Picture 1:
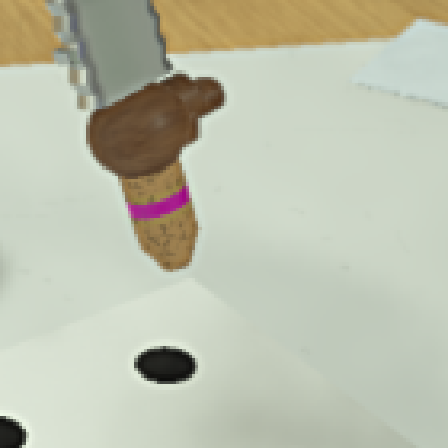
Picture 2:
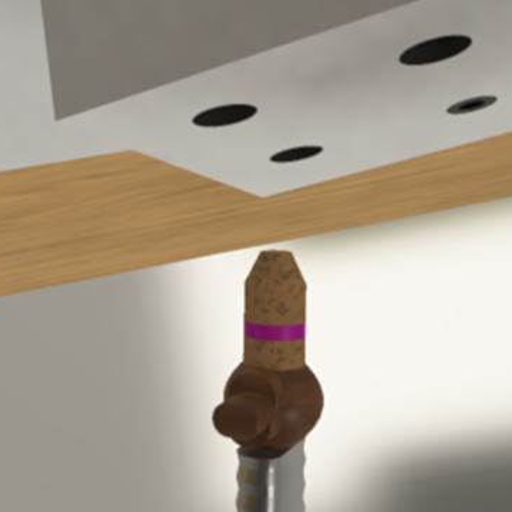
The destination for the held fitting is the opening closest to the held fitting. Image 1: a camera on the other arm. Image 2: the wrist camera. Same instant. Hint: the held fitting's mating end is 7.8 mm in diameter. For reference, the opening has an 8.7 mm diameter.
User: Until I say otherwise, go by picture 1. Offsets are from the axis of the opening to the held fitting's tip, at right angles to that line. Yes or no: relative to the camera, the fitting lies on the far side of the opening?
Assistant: No
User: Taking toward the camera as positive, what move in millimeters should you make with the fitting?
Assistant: -3.2 mm
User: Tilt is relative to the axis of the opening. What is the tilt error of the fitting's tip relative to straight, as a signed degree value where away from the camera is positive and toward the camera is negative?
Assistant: -6°
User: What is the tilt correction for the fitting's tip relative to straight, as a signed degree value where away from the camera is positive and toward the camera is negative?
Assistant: +6°
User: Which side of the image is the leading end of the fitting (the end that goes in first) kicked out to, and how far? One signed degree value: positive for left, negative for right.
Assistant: -18°
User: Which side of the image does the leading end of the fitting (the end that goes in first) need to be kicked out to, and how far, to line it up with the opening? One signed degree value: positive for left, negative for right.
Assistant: 18°
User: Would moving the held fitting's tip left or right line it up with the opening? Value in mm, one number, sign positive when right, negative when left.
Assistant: -0.6
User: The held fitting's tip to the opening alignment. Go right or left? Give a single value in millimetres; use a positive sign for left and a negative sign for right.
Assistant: 0.6
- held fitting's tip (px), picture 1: (176, 263)
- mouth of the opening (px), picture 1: (166, 364)
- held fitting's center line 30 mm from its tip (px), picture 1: (110, 36)
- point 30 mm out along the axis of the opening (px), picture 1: (178, 170)
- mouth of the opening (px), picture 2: (224, 115)
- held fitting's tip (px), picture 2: (275, 251)
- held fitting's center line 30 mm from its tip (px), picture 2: (271, 491)
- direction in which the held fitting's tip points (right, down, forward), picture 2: [0.02, -1.00, 0.00]
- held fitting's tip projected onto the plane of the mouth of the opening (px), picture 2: (249, 112)
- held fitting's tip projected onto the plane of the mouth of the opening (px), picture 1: (169, 379)
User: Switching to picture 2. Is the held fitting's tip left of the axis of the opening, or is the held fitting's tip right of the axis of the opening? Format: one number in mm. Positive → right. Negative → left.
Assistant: 3.3
